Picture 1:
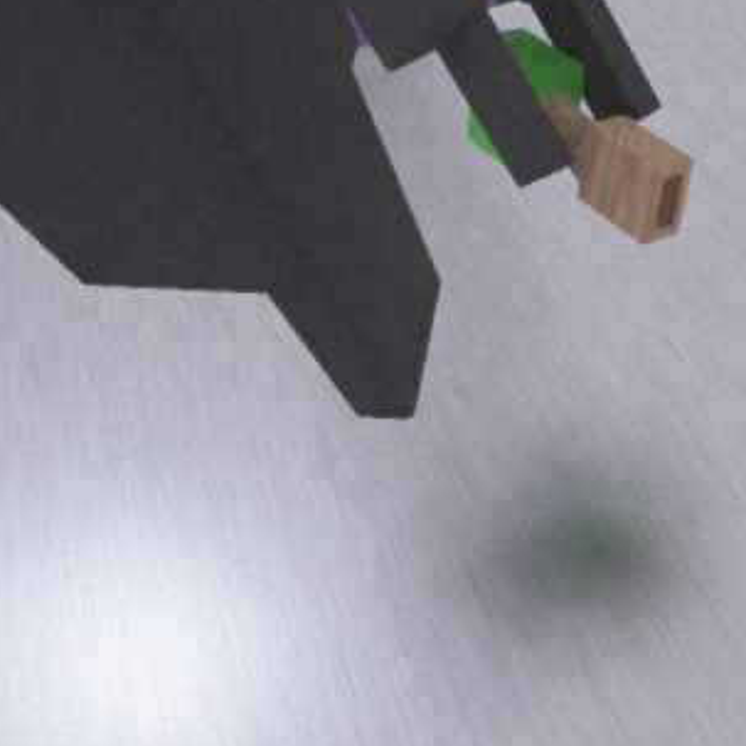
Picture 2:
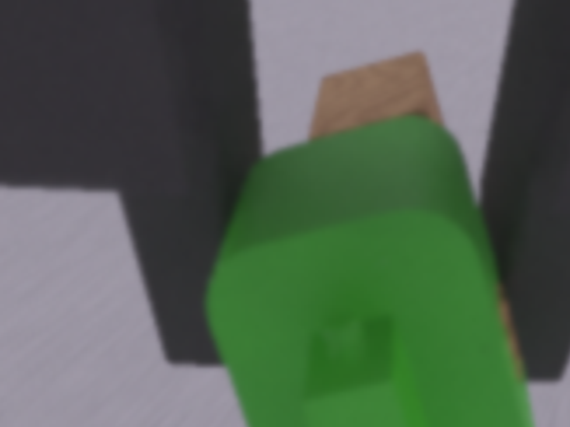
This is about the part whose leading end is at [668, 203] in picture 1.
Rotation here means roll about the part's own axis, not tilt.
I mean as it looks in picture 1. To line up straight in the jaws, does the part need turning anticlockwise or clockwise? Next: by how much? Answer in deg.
Anticlockwise, 18°
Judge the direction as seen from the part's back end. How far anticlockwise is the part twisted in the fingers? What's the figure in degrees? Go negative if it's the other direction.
18
